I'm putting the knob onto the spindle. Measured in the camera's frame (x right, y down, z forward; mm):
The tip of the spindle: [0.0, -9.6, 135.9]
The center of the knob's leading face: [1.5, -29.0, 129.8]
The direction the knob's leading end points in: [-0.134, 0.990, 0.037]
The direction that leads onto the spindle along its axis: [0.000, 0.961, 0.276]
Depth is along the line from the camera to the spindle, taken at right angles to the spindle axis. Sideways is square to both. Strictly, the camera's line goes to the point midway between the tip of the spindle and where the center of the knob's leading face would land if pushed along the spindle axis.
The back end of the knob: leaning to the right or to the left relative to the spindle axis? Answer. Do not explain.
Right
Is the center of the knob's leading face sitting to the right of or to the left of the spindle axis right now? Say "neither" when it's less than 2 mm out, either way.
neither
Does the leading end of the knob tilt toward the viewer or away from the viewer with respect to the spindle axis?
Toward
